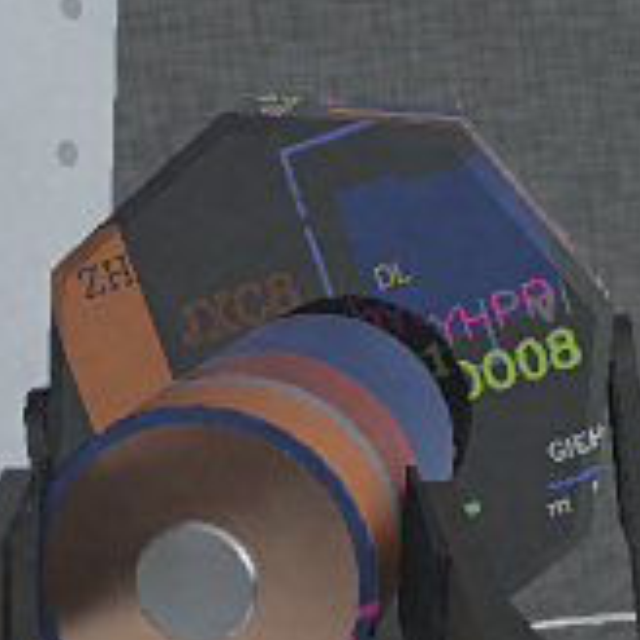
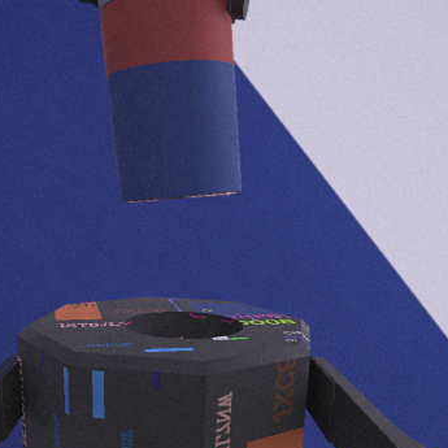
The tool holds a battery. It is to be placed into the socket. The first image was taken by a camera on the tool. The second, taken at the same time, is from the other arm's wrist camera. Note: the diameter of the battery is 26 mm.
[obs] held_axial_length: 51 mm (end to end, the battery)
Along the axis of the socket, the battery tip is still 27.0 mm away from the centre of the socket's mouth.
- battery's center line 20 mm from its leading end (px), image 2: (172, 97)
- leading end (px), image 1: (320, 446)
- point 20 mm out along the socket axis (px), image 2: (185, 232)
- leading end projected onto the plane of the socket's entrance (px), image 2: (178, 321)
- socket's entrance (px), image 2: (183, 324)
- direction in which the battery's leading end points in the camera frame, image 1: [0.21, -0.25, 0.95]
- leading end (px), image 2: (180, 197)
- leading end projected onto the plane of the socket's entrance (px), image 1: (336, 394)
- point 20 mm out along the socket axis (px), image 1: (339, 455)
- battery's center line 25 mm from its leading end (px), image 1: (268, 504)
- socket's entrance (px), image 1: (349, 416)

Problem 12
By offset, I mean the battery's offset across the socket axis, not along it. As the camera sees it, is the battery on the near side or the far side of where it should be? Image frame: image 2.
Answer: the far side

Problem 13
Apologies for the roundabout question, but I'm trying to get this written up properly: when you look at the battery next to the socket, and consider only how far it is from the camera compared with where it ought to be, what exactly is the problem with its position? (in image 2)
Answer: It's too far from the camera

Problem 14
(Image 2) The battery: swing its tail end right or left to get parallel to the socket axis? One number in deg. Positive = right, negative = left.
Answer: 6

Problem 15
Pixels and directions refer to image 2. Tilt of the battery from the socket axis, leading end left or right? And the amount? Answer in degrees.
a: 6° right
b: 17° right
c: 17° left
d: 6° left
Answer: a
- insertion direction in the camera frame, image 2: [-0.02, 0.95, 0.30]
